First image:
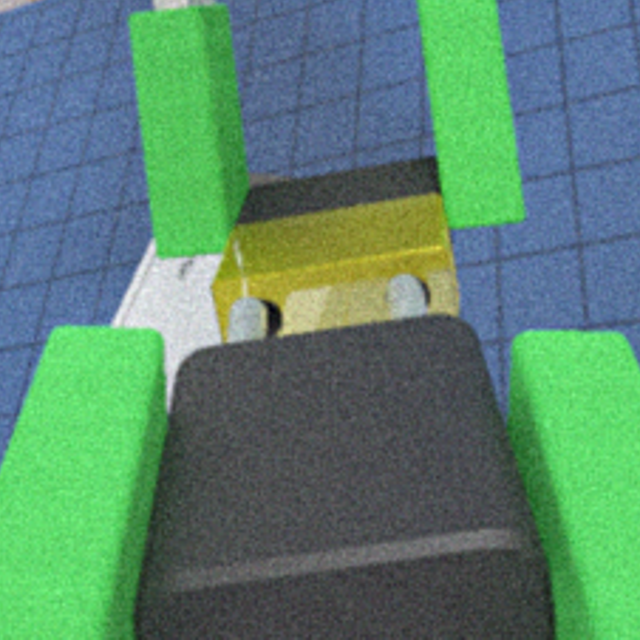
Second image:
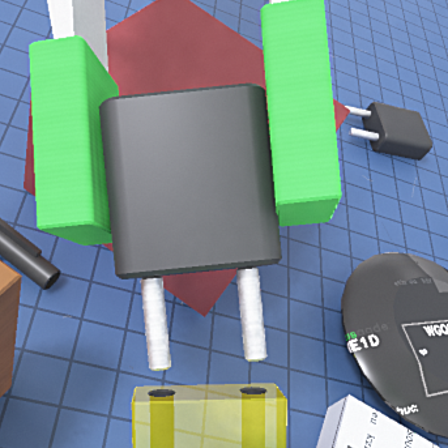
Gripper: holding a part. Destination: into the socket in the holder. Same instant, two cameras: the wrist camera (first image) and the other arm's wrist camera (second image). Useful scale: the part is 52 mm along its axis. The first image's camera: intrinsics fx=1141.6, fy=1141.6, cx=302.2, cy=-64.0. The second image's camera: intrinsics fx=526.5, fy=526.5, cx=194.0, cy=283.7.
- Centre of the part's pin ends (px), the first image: [325, 300]
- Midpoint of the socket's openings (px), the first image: [334, 308]
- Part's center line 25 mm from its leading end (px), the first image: [333, 425]
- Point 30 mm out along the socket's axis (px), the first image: [316, 439]
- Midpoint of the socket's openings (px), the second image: [207, 391]
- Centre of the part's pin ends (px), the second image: [208, 364]
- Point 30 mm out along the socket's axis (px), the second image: [206, 246]
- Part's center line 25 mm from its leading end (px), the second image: [195, 238]
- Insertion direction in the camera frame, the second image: [0.01, 1.00, 0.08]
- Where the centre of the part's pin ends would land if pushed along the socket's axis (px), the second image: [208, 397]
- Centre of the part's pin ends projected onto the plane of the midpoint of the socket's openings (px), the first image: [329, 277]

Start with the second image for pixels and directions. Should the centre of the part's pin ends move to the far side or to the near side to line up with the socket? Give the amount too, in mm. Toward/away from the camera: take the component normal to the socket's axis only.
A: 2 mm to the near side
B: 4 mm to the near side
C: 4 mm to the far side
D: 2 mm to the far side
C

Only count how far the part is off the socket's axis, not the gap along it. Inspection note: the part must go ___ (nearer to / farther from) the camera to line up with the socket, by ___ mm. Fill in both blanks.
Farther from, 4 mm

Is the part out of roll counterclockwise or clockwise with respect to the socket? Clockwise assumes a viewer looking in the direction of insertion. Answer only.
Clockwise

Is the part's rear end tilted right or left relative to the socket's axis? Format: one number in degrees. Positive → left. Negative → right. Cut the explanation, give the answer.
5

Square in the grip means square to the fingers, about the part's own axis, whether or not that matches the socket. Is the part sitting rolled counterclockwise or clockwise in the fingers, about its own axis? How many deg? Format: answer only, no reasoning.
Counterclockwise, 9°

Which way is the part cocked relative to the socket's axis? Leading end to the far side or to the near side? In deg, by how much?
Near side, 4°
